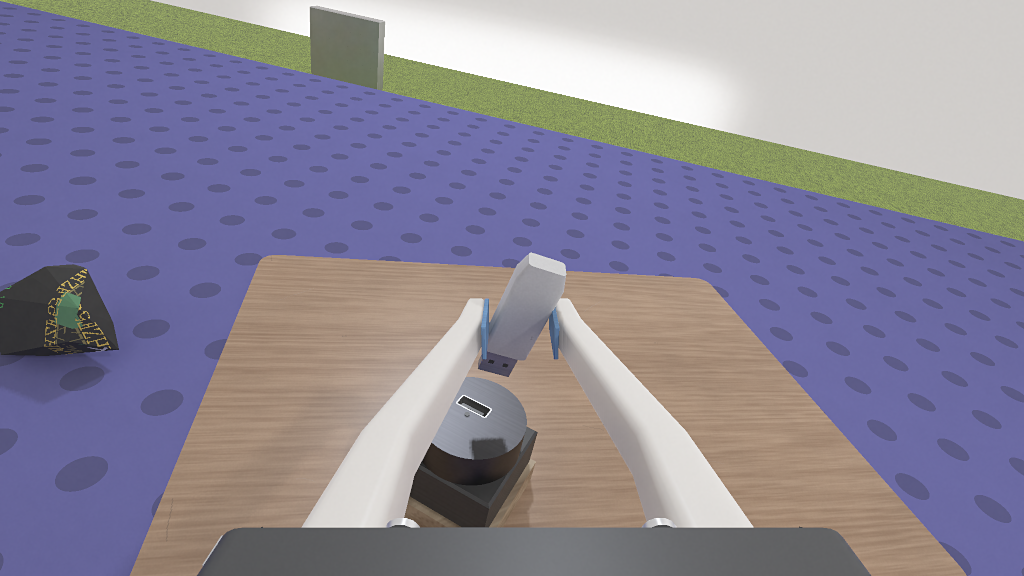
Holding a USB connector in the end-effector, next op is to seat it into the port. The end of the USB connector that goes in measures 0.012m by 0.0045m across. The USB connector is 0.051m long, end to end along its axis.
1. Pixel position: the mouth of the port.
(473, 406)
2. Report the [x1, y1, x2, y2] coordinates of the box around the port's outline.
[456, 395, 491, 417]
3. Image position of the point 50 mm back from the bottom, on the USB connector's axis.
(546, 266)
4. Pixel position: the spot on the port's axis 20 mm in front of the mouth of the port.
(481, 367)
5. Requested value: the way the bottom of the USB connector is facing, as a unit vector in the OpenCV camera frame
[-0.35, 0.73, 0.59]
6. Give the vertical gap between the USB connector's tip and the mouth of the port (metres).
0.0195 m
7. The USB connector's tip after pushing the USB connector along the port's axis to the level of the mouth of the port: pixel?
(485, 406)
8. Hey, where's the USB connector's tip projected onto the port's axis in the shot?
(481, 368)
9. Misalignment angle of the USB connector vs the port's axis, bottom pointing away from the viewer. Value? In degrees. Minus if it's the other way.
5
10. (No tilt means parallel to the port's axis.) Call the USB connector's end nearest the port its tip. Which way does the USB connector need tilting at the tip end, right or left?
Right
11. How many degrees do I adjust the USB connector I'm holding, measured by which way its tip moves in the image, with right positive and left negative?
11°
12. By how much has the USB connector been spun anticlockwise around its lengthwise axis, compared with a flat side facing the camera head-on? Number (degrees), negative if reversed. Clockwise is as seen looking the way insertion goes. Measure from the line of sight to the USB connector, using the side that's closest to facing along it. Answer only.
18
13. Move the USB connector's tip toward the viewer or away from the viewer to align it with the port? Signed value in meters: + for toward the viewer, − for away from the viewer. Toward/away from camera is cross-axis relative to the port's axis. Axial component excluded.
0.0009
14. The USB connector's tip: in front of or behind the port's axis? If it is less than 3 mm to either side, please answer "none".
none
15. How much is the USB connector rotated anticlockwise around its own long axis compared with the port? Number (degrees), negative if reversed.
27
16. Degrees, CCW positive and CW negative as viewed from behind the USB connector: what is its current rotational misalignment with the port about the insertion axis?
27°
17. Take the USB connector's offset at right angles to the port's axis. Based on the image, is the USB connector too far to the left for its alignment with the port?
No
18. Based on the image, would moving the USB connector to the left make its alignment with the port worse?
No
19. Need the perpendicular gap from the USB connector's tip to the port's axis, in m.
0.0046 m
